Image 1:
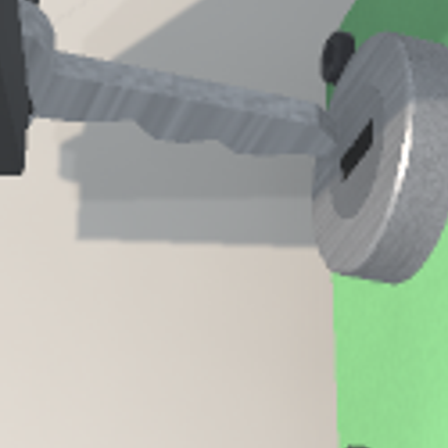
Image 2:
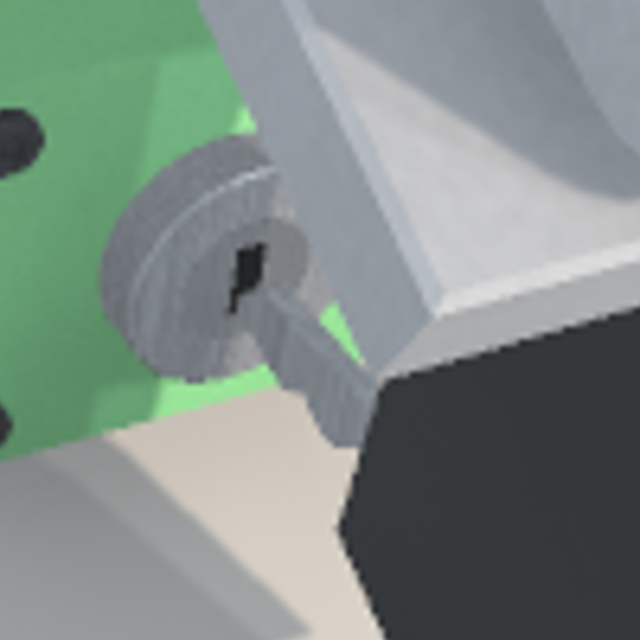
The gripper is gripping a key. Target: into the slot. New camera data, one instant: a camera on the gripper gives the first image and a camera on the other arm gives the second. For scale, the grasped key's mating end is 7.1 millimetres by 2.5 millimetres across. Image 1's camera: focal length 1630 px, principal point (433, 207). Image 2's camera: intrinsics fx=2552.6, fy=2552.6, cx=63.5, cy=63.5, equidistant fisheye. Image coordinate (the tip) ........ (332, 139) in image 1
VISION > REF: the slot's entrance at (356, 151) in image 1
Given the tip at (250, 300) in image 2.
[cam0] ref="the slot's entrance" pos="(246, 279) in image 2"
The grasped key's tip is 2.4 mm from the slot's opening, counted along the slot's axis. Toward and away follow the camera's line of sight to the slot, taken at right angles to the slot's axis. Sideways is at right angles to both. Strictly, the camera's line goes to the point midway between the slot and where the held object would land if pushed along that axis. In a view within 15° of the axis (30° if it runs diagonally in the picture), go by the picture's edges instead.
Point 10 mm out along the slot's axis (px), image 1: (257, 131)
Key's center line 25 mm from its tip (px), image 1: (71, 89)
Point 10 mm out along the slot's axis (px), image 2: (305, 347)
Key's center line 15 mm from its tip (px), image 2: (343, 403)
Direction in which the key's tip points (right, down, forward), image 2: [-0.47, -0.52, 0.71]
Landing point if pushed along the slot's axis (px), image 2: (236, 284)
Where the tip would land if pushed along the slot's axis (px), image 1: (355, 144)

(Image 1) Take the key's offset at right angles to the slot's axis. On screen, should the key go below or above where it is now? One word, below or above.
below

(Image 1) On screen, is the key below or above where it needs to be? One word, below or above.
above
